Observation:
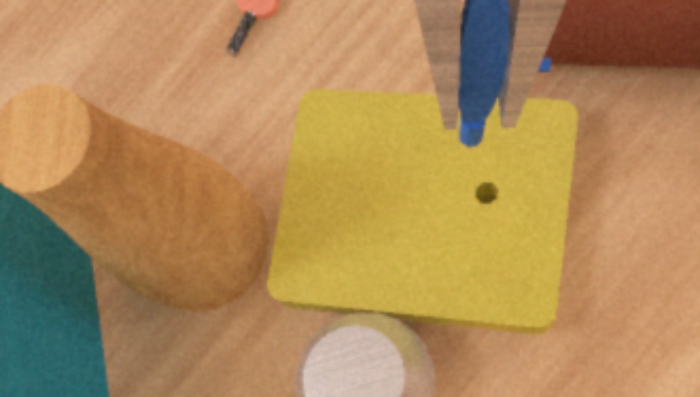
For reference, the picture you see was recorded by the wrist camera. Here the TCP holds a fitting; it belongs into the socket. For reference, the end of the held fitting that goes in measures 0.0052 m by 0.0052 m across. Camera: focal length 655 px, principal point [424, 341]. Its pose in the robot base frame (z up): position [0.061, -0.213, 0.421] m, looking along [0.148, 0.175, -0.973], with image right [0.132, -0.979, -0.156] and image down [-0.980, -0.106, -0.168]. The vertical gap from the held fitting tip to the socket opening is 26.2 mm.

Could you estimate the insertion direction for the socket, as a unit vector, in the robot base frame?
[0.00, 0.00, -1.00]
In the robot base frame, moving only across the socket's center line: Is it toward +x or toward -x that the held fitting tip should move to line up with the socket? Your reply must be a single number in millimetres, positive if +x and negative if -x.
-3
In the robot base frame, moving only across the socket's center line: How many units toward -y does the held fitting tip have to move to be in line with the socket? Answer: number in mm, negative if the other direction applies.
2
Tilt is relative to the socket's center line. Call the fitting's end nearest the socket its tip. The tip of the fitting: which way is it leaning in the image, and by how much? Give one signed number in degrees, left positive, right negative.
6.4°
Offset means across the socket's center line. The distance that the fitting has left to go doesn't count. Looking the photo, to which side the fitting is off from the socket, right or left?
Left
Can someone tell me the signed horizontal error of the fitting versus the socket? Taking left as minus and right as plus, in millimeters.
-1 mm
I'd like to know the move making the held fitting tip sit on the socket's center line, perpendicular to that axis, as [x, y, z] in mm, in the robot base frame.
[-2.5, -2.2, 0.0]
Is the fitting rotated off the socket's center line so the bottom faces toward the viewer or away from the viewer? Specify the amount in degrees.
Away, 8.0 degrees
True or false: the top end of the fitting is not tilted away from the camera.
True
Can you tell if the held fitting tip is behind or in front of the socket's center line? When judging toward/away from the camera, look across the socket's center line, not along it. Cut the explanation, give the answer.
Behind
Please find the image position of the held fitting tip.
[470, 136]
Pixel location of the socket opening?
[486, 192]
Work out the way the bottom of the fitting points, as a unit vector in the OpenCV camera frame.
[0.02, 0.05, 1.00]
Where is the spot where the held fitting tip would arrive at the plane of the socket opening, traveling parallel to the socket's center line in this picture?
[479, 183]
